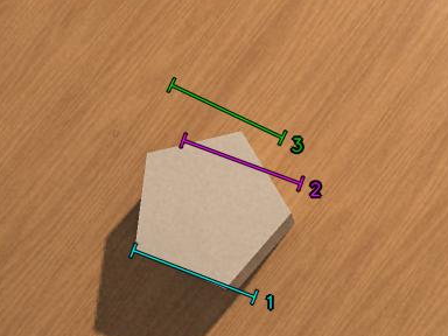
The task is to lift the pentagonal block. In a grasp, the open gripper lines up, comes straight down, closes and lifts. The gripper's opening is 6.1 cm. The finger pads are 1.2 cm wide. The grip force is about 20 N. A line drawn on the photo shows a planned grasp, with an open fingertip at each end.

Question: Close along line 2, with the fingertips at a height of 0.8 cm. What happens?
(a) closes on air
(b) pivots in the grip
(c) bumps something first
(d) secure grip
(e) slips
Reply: e
